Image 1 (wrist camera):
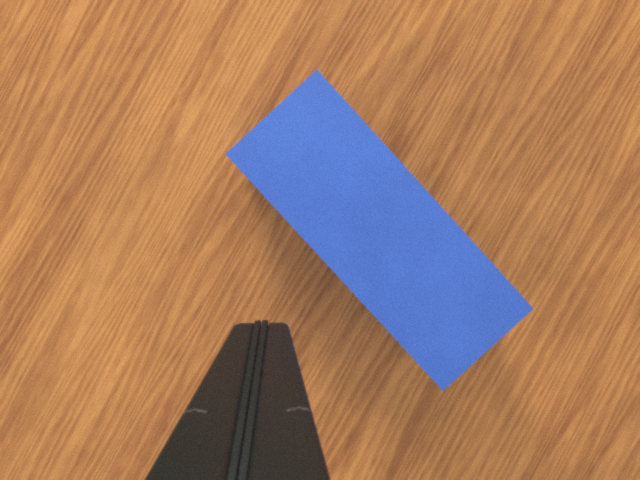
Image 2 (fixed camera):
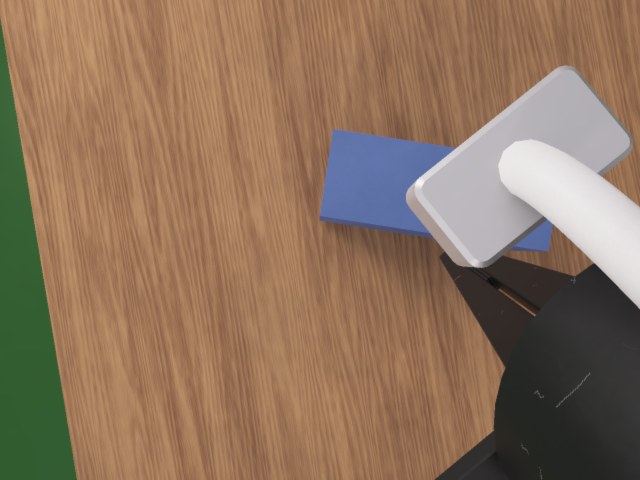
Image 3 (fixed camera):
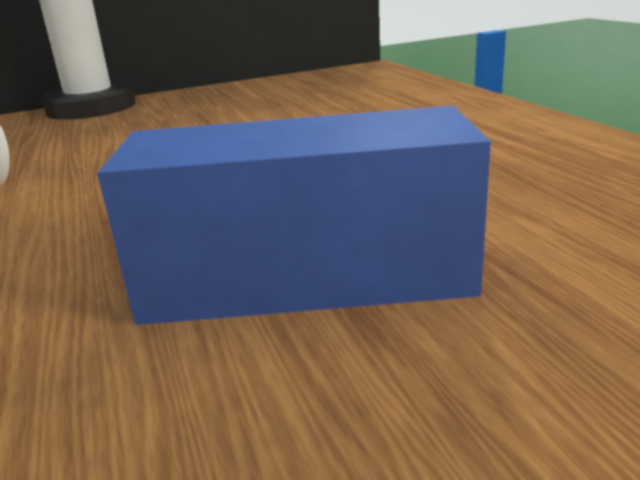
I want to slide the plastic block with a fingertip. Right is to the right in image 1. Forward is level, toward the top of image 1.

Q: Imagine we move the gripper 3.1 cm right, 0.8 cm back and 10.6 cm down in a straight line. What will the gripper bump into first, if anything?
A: Nothing
